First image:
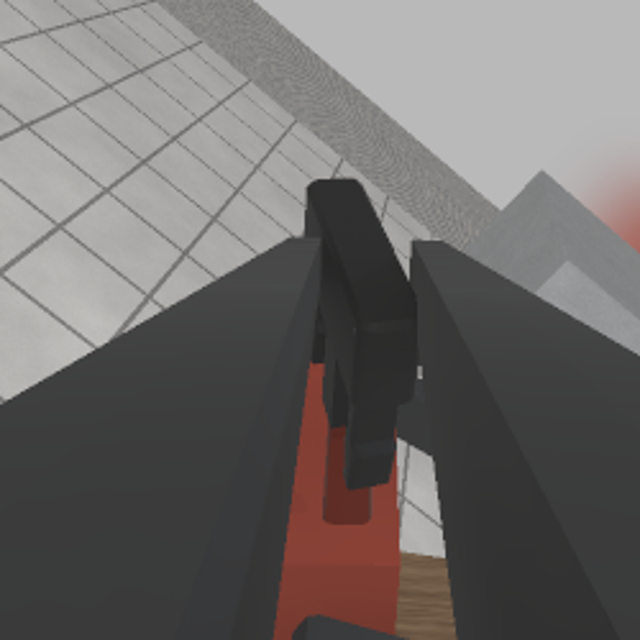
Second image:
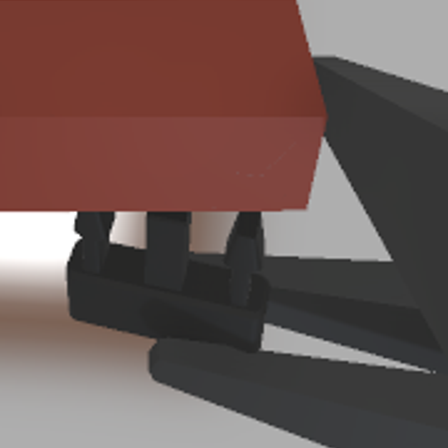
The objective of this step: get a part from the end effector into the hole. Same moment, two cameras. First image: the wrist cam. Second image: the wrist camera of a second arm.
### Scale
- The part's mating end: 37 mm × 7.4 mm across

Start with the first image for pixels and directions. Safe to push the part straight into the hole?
No. Tilt the part's back end 2° to the left, pivoting on its leading end. Roll it 15° clockwise, as seen from its back end. Move the part 0.8 mm to the right and 4.4 mm away from the viewer. Then guide it straight in.
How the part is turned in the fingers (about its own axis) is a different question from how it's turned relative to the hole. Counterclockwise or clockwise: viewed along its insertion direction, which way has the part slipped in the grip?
It has slipped counterclockwise in the grip.
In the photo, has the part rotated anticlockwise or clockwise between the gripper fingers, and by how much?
It has rotated 15° anticlockwise between the fingers.
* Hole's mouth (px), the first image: [349, 437]
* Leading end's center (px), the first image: [345, 411]
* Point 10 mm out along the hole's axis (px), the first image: [350, 398]
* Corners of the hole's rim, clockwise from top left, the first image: [331, 366], [372, 367], [371, 524], [321, 524]
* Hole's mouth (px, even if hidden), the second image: [147, 169]
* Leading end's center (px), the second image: [169, 204]
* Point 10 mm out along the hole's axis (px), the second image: [146, 204]
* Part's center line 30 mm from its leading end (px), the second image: [166, 299]
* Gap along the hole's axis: 11.2 mm
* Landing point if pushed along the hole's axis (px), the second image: [171, 165]
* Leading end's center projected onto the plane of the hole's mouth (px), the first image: [344, 455]
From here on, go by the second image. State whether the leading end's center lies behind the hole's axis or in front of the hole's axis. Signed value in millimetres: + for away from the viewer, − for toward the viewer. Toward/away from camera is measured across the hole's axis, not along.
1.1
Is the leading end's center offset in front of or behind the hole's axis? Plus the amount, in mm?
Behind, 1.1 mm
